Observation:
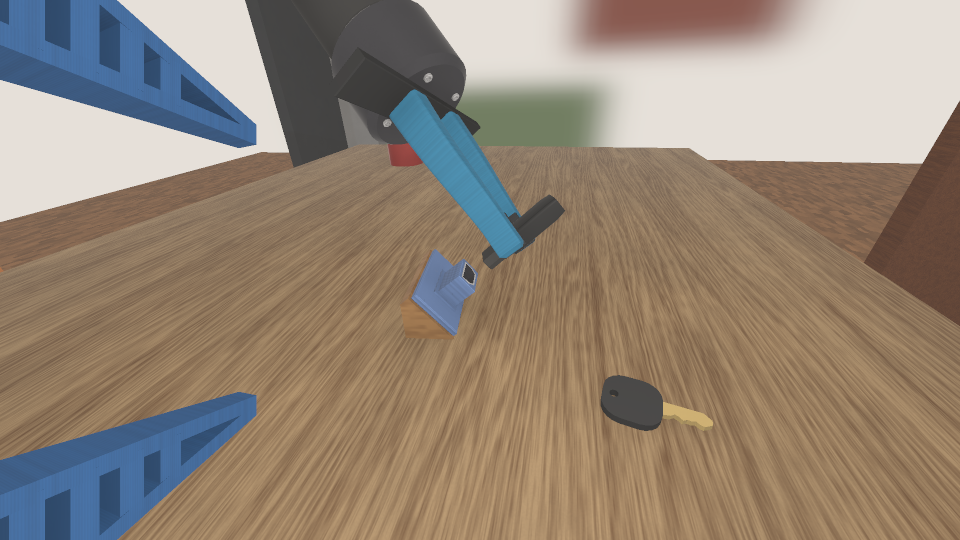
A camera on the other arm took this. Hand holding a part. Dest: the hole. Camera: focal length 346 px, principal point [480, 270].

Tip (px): [486, 261]
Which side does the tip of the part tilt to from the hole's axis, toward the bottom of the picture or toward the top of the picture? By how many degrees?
Down, 4 degrees
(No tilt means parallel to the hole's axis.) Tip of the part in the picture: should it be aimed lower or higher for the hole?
higher
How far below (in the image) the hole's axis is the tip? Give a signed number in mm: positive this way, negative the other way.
0.1
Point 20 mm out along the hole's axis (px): [494, 255]
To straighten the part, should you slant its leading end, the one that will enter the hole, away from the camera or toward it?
away
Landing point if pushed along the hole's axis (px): [468, 275]
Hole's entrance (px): [469, 274]
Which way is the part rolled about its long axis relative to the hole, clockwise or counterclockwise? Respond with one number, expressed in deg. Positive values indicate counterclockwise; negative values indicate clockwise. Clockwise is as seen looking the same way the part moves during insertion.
-2
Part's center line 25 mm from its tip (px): [519, 233]
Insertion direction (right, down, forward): [-0.74, 0.55, 0.39]
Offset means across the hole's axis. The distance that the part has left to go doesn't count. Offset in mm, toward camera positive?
2.3 mm
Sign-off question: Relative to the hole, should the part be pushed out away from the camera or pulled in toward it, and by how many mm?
Out away from the camera, 2.3 mm
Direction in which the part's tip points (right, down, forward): [-0.75, 0.63, 0.21]
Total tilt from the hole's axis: 11 degrees
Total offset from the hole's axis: 2.3 mm
